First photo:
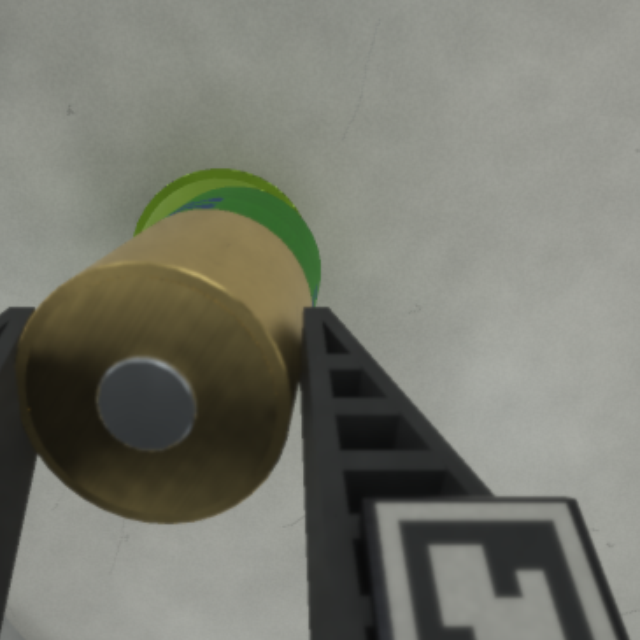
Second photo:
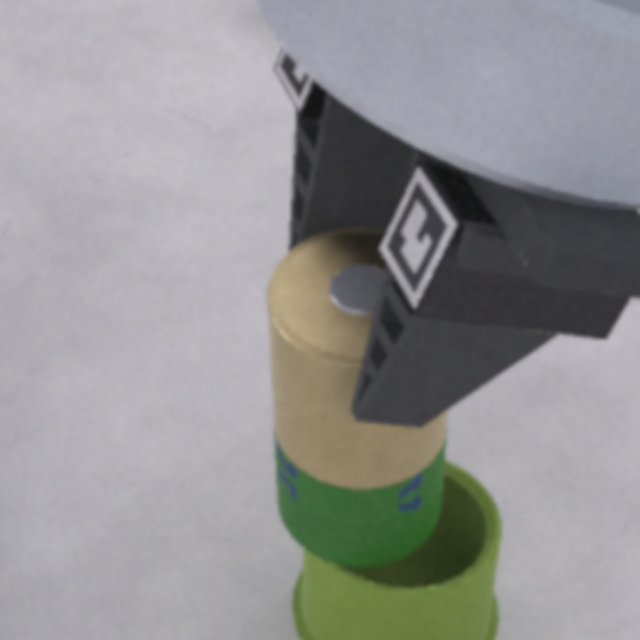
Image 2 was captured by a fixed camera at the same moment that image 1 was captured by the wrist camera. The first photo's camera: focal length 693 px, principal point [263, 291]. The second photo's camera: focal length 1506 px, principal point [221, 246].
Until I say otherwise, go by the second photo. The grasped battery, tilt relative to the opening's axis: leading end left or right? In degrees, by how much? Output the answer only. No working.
Right, 1°
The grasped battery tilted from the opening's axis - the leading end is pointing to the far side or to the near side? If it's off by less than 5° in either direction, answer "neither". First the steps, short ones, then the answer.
If it were straight, the grasped battery would be seen about 44° from end-on
It's seen about 35° from end-on
Its tail end leans 44 - 35 = 9° to the near side, so its leading end points to the far side
Final answer: Far side
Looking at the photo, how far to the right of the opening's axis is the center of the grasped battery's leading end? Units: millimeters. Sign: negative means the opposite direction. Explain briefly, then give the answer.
Leading end at [358, 498], opening at [403, 517]
Gap along the axis ≈ 2.5 mm
Pushed straight in, it lands at [358, 506]
Its miss has a component of 45.5 px left
Scale that way ≈ 4.98 px/mm
Offset = 45.5 / 4.98 = 9.1 mm
Final answer: -9.1
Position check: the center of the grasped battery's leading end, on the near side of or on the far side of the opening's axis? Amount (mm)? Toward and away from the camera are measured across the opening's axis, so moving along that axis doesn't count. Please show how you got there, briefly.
The second photo: leading end at [358, 498], opening at [403, 517]
The first photo: leading end at [238, 269], opening at [214, 300]
Let g be the gap along the axis, d the offset away from the second photo's camera, and s the offset to the right in the second photo
s ≈ -9.1 mm
In the second photo it looks 2.8 mm out along the axis: 0.69 g + 0.72 d + 0.02 s = 2.8
In the first photo it looks 3.6 mm across the axis (right is positive): 0.98 d - 0.21 s = 3.6
Solving: g = 2.5 mm, d = 1.7 mm
Final answer: Far side, 1.7 mm
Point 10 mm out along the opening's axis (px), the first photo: [210, 320]
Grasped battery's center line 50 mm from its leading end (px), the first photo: [172, 365]
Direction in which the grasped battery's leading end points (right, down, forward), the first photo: [0.14, -0.28, 0.95]
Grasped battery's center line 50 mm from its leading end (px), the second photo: [361, 334]
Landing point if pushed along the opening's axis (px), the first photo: [238, 265]
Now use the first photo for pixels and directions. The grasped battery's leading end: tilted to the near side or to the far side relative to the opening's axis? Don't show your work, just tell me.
Far side
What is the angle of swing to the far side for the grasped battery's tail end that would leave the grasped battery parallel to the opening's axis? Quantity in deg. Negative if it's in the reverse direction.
+4
